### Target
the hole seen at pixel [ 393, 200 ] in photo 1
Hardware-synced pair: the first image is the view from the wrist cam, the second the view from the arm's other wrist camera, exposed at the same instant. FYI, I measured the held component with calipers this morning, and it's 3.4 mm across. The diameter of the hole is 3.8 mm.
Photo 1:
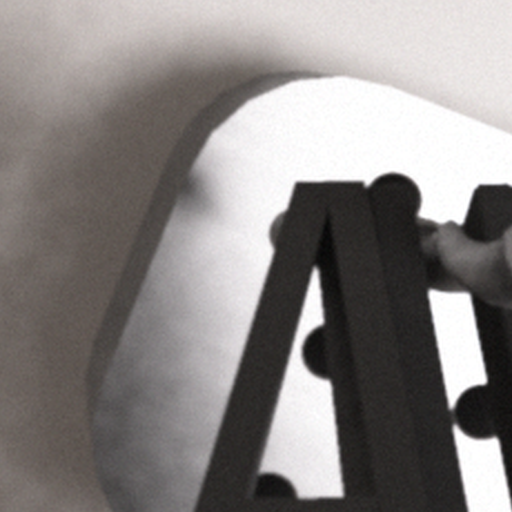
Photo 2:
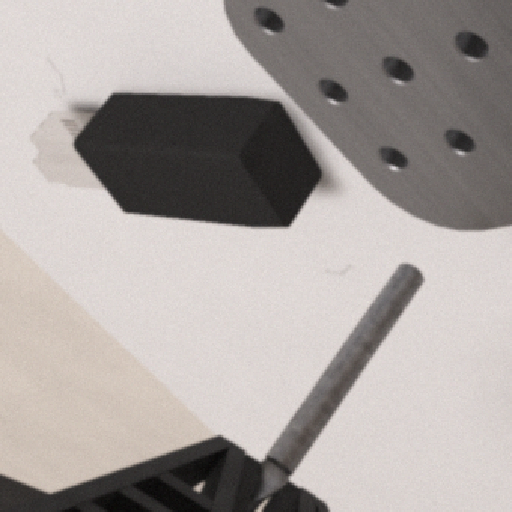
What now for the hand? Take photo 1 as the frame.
Tilt the held component's tail end 4° left and 5° down in the image, pivoting on its leading end. Shift the held component 8.5 mm right and 0.9 mm up in the image. Then push it straight in.
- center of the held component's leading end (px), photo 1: (294, 234)
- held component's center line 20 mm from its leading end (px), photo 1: (382, 246)
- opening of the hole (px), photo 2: (393, 158)
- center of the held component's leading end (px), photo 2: (413, 270)
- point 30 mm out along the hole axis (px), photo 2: (269, 362)
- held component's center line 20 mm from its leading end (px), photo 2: (315, 412)
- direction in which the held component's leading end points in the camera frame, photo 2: [0.52, -0.70, 0.49]
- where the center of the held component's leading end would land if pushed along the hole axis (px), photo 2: (454, 196)
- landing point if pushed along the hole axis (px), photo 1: (269, 213)
